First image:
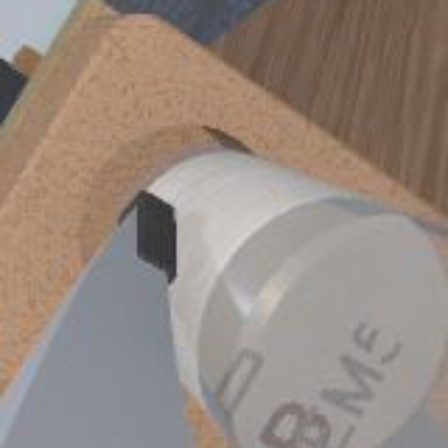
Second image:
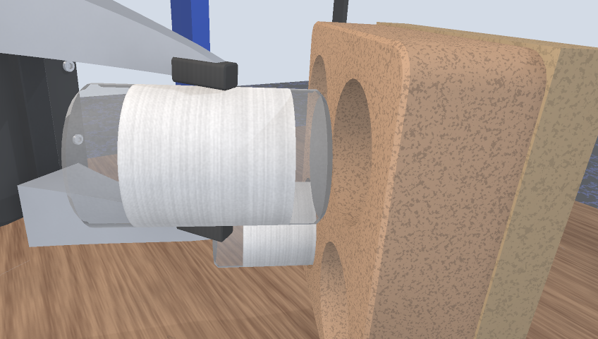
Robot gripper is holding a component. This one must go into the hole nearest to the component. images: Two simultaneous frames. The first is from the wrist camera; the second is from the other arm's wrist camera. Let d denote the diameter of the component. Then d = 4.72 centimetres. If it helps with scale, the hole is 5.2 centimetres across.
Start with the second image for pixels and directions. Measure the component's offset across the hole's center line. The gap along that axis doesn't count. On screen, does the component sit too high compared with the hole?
No

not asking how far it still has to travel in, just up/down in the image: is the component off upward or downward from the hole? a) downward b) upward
a

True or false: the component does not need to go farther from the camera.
True

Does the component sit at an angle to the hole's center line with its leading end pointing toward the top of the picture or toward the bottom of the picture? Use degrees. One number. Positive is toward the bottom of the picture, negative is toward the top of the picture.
0
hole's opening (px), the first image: (183, 229)
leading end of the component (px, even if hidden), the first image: (202, 245)
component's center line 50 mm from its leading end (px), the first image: (299, 314)
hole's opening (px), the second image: (348, 153)
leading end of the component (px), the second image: (319, 157)
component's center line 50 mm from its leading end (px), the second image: (174, 156)
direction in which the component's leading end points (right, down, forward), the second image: [0.99, 0.00, 0.13]
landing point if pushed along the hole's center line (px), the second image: (347, 157)
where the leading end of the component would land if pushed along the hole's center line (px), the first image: (188, 234)
